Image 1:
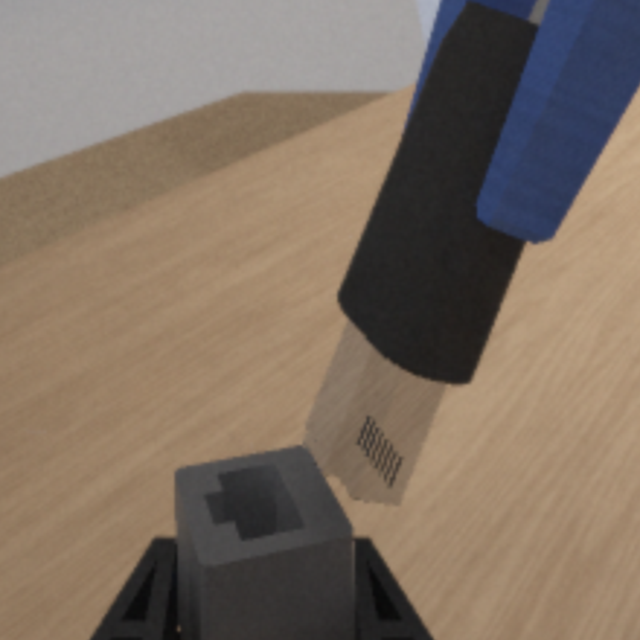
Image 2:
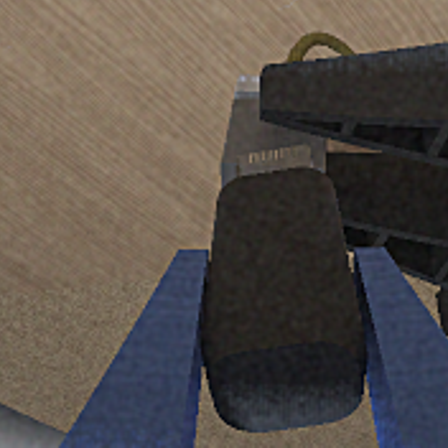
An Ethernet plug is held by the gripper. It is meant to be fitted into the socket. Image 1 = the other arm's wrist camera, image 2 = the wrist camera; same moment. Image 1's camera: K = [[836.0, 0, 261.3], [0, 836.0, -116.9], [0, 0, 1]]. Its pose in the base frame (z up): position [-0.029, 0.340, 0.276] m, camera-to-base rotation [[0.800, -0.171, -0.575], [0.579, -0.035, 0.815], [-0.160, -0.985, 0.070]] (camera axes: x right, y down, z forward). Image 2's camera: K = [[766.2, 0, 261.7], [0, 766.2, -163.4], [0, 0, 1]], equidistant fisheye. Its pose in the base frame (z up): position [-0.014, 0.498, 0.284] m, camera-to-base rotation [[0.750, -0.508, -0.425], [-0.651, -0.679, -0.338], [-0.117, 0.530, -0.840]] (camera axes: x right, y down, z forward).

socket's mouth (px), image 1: [259, 499]
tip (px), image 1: [349, 465]
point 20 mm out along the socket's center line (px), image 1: [254, 313]
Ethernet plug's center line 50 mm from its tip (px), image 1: [512, 60]
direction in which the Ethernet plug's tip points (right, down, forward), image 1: [-0.40, 0.91, -0.09]
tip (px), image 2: [276, 167]
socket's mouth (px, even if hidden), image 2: [272, 196]
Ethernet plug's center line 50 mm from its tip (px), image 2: [284, 361]
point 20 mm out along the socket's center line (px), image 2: [259, 292]
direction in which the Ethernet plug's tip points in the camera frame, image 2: [0.00, 0.00, 1.00]
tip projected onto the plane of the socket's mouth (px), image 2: [277, 157]
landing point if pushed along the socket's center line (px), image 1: [350, 486]
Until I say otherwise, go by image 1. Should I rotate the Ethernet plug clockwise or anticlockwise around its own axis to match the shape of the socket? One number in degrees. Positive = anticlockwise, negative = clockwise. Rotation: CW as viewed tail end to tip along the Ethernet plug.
-10
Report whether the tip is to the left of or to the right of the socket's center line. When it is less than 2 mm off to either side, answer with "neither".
right
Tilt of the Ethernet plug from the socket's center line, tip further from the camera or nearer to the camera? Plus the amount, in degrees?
nearer, 1°
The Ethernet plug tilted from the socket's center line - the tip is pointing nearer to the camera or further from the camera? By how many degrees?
nearer, 1°
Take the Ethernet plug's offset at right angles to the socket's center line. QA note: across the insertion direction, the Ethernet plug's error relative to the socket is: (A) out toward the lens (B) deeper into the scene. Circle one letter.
B
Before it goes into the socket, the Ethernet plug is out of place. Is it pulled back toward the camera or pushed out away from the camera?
Pushed out
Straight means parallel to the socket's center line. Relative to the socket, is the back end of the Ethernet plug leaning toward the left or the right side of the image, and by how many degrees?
Toward the right side, 25 degrees
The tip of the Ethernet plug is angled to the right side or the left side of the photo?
It is angled to the left side.
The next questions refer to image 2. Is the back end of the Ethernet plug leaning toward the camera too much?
Yes
